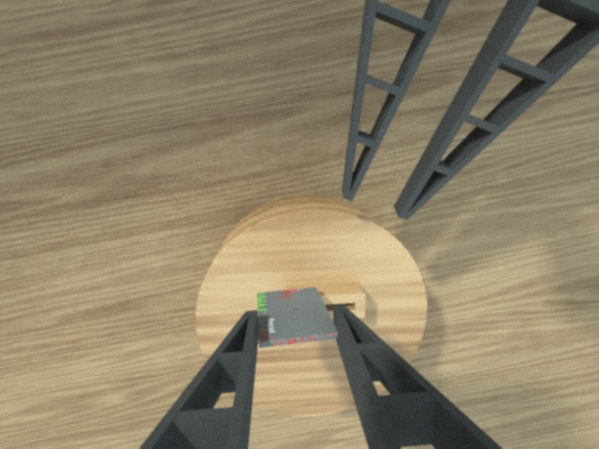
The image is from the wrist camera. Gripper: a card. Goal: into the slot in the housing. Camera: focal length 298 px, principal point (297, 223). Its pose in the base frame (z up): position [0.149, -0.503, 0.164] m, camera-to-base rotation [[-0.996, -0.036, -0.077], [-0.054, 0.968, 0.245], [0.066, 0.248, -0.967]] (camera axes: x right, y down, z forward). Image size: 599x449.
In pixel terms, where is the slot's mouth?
(325, 307)
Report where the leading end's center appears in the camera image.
(287, 291)
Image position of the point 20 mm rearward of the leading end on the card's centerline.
(293, 318)
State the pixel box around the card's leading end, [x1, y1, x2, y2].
[256, 286, 316, 297]
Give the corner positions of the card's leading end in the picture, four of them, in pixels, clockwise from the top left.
(256, 292), (316, 286), (316, 291), (257, 297)
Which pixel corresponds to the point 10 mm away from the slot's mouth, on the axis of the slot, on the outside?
(329, 321)
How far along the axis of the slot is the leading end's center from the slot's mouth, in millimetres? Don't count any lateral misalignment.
1 mm
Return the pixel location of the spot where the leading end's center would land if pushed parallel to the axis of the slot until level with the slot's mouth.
(286, 290)
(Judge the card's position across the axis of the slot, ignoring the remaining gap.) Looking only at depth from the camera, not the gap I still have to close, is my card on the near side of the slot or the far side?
It's on the near side.
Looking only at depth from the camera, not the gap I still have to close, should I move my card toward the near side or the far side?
Toward the far side.
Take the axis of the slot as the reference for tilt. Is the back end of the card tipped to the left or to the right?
right
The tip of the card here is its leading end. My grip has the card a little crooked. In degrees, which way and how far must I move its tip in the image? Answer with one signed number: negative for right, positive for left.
-5°
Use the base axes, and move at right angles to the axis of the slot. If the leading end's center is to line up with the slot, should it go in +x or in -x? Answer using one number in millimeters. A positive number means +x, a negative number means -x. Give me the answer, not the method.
-17
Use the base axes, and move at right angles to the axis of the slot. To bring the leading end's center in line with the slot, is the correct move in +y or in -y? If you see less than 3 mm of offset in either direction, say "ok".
+y
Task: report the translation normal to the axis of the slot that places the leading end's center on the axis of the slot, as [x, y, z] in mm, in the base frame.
[-16.5, 7.6, 0.0]
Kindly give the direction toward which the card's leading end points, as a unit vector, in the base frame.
[0.08, 0.02, -1.00]
